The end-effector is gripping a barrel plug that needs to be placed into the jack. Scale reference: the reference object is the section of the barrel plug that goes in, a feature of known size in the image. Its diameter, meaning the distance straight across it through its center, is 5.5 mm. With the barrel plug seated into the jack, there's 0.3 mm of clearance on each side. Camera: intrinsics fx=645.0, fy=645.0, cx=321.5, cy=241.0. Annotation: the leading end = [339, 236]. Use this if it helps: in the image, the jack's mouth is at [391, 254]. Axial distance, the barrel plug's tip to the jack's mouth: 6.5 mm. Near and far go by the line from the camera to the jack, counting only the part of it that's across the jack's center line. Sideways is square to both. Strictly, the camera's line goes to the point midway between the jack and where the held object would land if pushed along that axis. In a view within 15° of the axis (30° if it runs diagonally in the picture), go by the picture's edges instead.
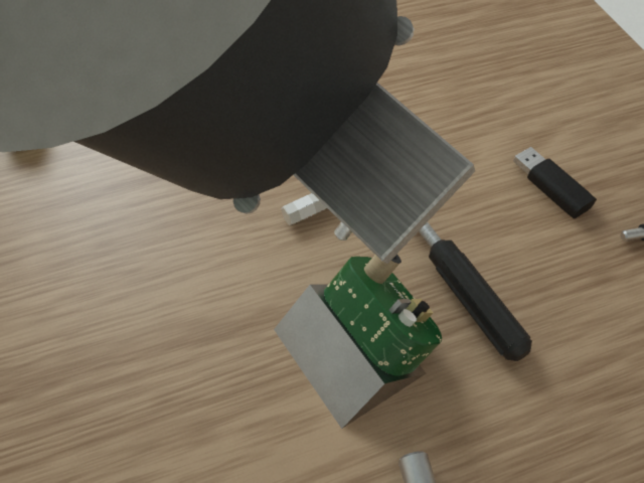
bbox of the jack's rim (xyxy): [385, 249, 397, 259]
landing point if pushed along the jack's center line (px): [329, 249]
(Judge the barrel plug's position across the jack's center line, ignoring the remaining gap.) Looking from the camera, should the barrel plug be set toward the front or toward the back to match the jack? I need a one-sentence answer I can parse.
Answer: It should be set toward the back.
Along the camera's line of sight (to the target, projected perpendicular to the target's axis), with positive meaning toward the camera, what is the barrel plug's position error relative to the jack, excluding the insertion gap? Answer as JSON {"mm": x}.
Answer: {"mm": 35.8}
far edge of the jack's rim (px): [392, 252]
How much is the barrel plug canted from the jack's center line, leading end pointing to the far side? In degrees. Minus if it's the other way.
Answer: 5
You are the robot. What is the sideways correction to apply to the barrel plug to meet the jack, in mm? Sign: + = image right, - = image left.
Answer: +19.9 mm
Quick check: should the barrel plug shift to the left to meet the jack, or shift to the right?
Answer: It should shift to the right.
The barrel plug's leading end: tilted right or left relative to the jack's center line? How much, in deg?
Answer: 2° right
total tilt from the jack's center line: 6°
